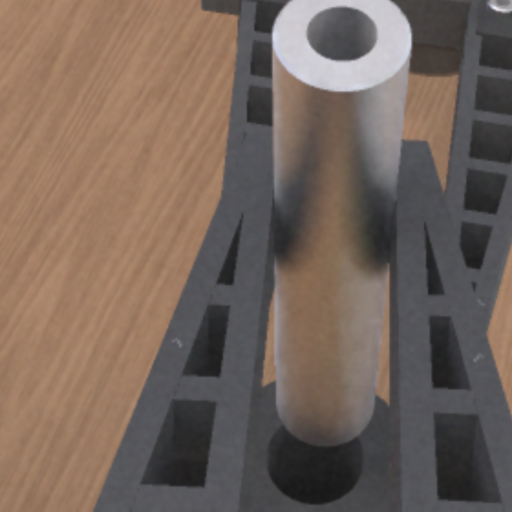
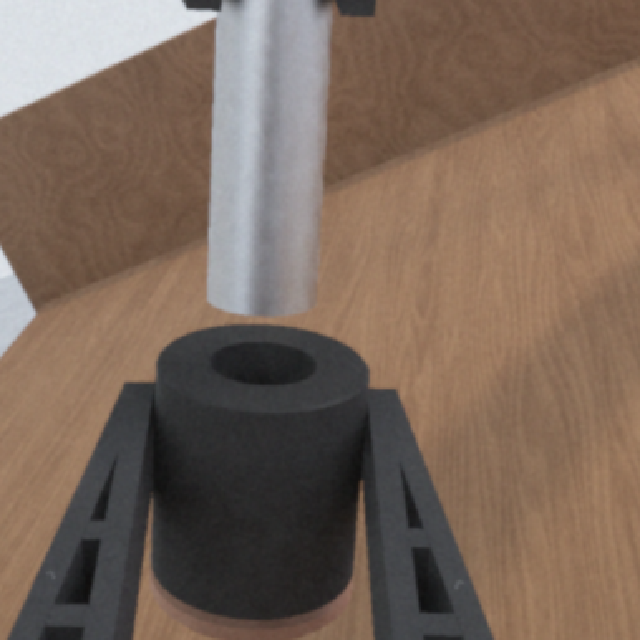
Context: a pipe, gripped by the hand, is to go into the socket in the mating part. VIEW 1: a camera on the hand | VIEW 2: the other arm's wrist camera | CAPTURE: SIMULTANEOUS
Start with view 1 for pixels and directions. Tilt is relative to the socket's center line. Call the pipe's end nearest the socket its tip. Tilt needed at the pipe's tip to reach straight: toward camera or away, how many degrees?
Toward, 4°

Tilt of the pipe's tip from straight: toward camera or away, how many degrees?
Away, 4°

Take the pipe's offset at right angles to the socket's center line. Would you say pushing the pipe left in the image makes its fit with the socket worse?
No

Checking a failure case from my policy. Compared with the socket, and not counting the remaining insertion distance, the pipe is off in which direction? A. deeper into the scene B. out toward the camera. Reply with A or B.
A

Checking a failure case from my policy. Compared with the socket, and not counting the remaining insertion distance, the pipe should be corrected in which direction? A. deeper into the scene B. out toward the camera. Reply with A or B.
B

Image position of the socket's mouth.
(315, 458)

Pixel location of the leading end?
(325, 399)

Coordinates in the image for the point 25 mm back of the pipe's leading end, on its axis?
(329, 304)

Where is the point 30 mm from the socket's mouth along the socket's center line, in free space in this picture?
(319, 336)

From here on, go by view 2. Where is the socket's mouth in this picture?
(263, 363)

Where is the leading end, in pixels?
(261, 299)

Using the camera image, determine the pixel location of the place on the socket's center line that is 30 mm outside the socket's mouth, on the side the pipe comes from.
(276, 128)

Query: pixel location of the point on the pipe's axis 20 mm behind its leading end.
(269, 134)

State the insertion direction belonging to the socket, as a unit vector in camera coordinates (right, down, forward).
[-0.06, 0.95, 0.31]

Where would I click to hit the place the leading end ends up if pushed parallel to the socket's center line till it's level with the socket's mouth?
(257, 373)

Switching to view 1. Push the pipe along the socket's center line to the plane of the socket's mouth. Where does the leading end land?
(323, 436)
